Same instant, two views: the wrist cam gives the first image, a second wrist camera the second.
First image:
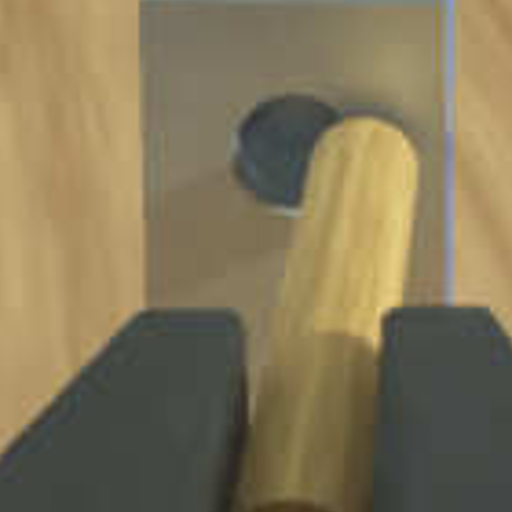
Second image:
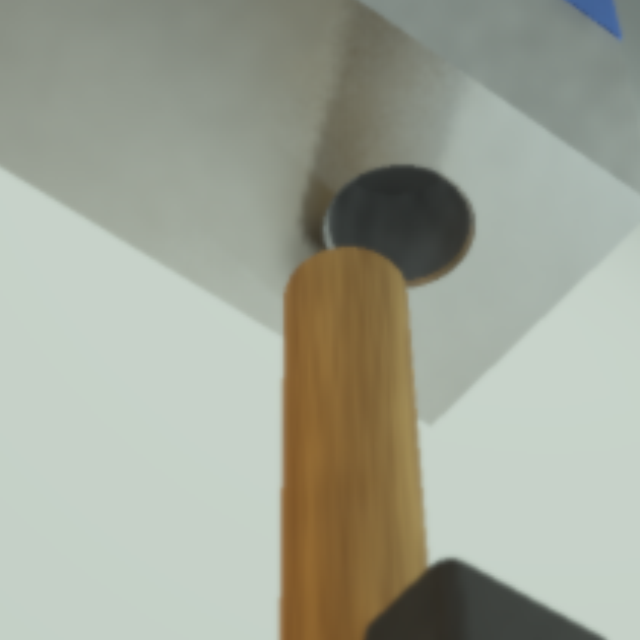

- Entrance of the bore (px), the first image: (293, 154)
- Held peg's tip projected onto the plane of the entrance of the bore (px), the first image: (365, 157)
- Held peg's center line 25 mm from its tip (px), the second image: (355, 589)

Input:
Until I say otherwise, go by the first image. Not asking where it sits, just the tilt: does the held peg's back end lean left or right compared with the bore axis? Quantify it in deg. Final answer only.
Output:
Left, 2°

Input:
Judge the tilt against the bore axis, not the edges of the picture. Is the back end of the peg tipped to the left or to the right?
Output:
left
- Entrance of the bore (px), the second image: (400, 227)
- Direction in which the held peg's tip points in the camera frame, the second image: [-0.11, -0.45, 0.89]
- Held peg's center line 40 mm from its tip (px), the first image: (309, 477)
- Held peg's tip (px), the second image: (346, 298)
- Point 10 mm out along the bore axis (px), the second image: (404, 330)
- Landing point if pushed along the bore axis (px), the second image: (345, 280)

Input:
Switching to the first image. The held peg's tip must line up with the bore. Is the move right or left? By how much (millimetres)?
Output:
Left, 5.1 mm

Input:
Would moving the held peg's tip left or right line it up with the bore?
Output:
Left

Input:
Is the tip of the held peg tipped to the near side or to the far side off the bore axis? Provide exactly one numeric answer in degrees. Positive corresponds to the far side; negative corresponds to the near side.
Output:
-1

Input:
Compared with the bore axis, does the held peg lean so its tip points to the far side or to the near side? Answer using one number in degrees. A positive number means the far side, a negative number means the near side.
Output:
-1
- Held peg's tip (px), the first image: (364, 167)
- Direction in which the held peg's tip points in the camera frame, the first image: [0.07, -0.23, 0.97]
